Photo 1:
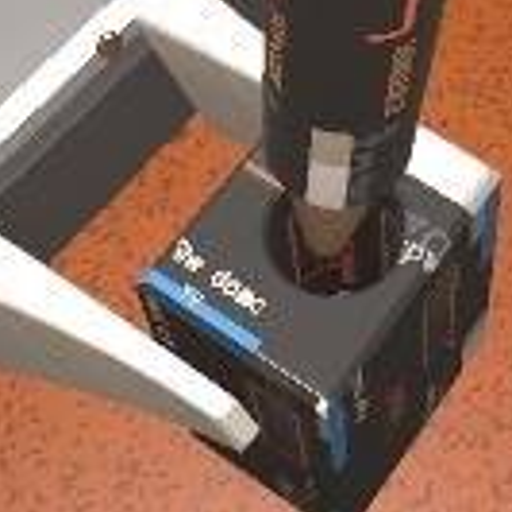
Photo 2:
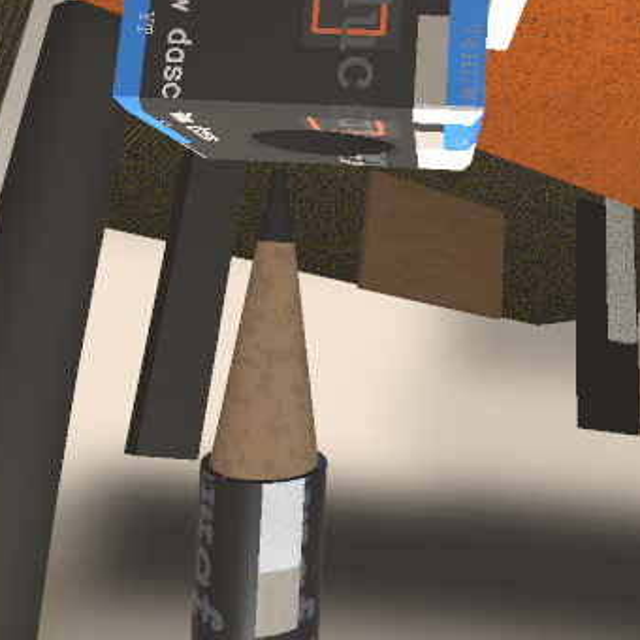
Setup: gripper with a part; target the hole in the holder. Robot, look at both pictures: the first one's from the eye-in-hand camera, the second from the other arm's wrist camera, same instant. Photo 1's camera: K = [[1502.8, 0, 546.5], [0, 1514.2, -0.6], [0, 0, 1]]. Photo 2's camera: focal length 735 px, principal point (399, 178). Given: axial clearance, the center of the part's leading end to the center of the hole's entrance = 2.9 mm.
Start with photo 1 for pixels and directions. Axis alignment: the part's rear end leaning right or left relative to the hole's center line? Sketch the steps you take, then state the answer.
Leading end at (323, 265)
50 mm back along its center line: (343, 93)
If it were straight, that would be at (300, 69)
The difference has a component of 40.7 px right
At about 9.61 px/mm, that's 40.7 / 9.61 = 4.2 mm
Its rear end leans asin(4.2 / 50) = 5° that way, so its leading end points left
Answer: right

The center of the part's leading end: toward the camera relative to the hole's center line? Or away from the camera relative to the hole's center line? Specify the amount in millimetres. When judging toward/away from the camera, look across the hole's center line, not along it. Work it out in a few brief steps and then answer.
Photo 1: leading end at (323, 265), hole at (336, 228)
Photo 2: leading end at (279, 169), hole at (323, 147)
Let g be the gap along the axis, d the offset away from photo 1's camera, and s the offset to the right in photo 1
s ≈ -2.2 mm
In photo 1 it looks -4.6 mm out along the axis: 0.43 g + 0.9 d + 0.01 s = -4.6
In photo 2 it looks 3.6 mm out along the axis: 0.98 g - 0.15 d + 0.12 s = 3.6
Solving: g = 2.9 mm, d = -6.5 mm
Answer: toward, 6.5 mm

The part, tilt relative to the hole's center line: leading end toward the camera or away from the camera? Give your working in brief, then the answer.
If it were straight, the part would be seen about 24° from end-on
It's seen about 21° from end-on
Its rear end leans 24 - 21 = 3° toward the camera, so its leading end points away from the camera
Answer: away

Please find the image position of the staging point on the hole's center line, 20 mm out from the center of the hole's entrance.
(329, 159)

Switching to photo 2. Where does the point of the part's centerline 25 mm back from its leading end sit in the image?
(270, 353)

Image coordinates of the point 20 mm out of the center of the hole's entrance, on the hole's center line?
(312, 298)

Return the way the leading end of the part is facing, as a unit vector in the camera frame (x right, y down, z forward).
[0.04, -1.00, 0.05]

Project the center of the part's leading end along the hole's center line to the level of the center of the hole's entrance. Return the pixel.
(281, 149)

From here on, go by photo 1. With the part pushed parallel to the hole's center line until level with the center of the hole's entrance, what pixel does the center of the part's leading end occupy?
(324, 274)
